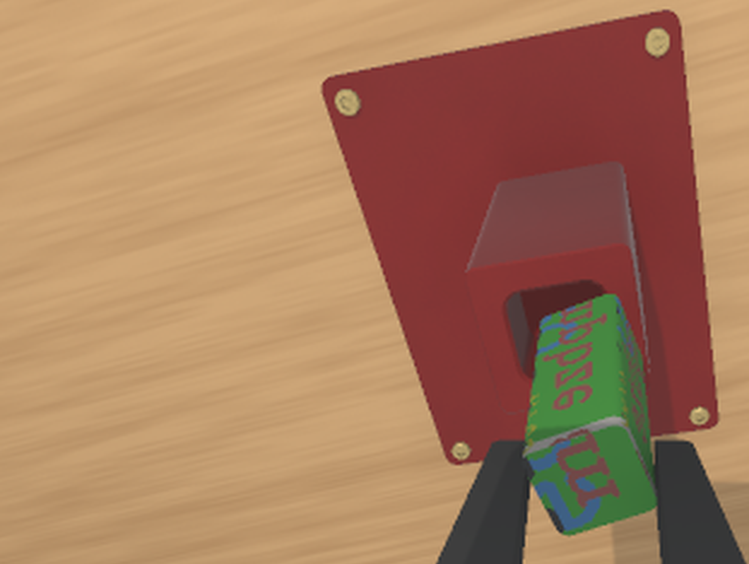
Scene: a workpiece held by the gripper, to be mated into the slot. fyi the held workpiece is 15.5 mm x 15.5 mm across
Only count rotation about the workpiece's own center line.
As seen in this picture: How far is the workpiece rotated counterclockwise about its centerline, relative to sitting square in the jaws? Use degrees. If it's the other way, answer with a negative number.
22

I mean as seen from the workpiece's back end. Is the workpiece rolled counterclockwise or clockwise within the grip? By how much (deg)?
22° counterclockwise

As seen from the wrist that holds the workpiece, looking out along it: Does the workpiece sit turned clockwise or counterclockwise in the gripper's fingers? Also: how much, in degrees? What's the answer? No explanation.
22° counterclockwise

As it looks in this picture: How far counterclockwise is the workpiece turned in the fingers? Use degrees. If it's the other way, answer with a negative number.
22
